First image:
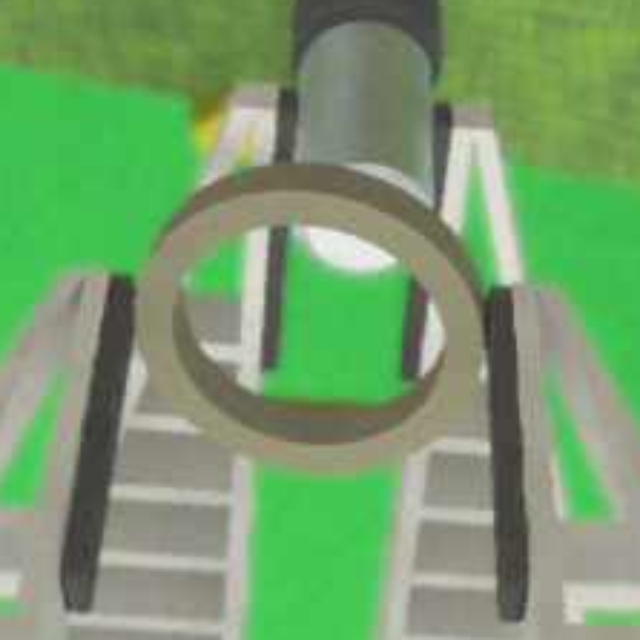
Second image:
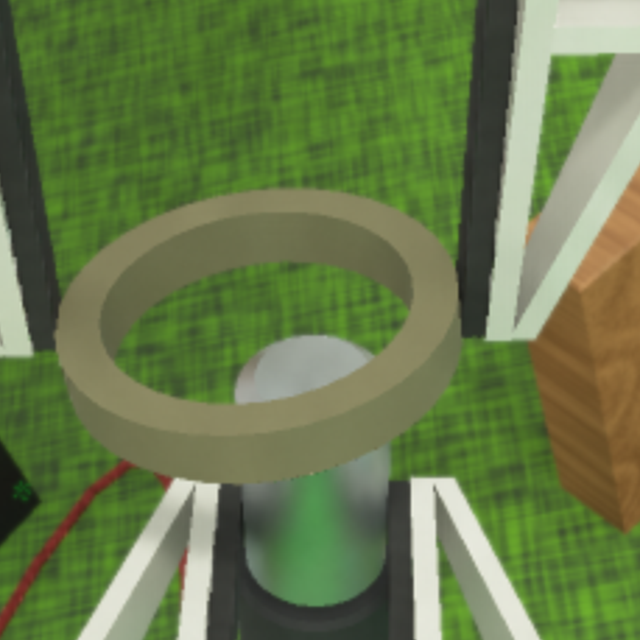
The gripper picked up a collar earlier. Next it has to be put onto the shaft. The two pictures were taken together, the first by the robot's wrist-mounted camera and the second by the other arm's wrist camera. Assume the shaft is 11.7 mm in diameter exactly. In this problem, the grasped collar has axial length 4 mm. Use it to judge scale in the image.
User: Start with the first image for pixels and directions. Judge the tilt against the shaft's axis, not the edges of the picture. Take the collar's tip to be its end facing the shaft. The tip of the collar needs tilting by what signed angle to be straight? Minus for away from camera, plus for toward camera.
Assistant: +8°
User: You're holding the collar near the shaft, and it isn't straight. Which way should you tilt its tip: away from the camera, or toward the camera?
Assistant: toward
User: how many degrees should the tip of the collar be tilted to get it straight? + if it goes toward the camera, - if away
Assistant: +8°
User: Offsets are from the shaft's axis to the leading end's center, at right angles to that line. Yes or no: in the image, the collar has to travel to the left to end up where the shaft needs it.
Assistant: No
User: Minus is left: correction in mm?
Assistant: 3 mm
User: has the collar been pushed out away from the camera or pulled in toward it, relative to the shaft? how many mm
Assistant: pushed out away from the camera, 3 mm
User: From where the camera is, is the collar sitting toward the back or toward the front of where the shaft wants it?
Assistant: back
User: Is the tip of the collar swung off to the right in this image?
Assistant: Yes.
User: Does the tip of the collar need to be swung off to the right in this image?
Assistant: No.
